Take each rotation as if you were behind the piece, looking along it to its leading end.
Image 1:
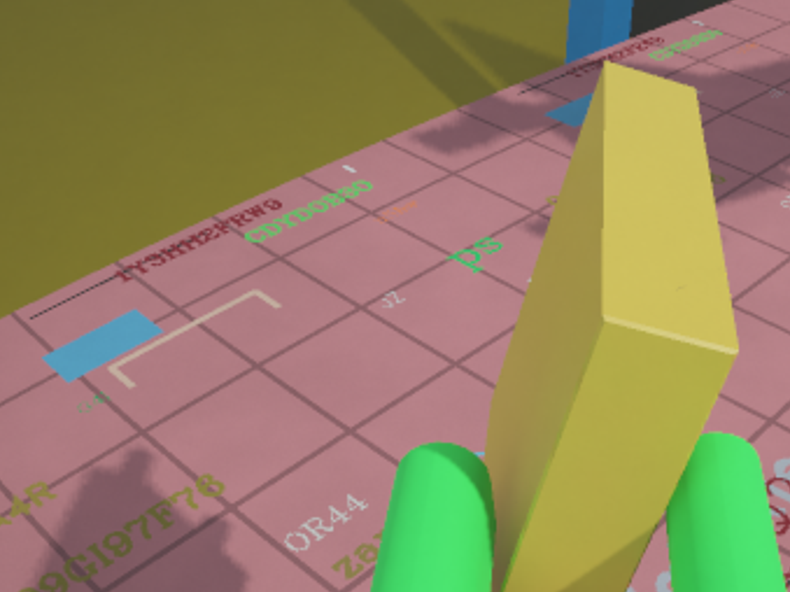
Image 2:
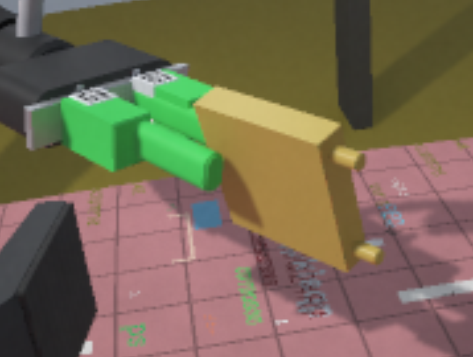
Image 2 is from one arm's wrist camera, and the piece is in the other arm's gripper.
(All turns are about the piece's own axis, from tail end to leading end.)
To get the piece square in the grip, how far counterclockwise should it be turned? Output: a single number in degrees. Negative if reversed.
19.6
